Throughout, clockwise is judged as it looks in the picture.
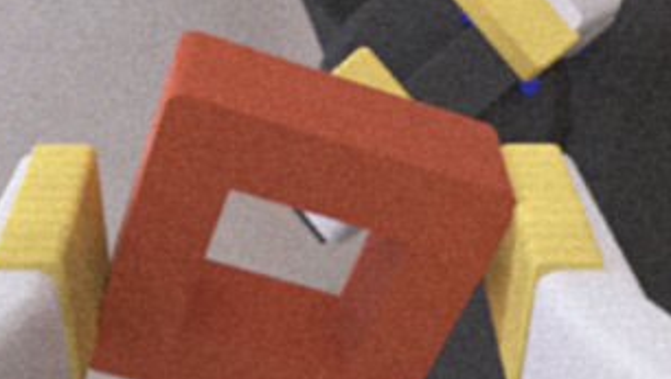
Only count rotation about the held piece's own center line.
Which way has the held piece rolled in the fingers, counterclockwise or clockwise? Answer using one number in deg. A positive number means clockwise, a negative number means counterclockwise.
+19.4
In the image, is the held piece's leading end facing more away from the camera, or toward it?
Away
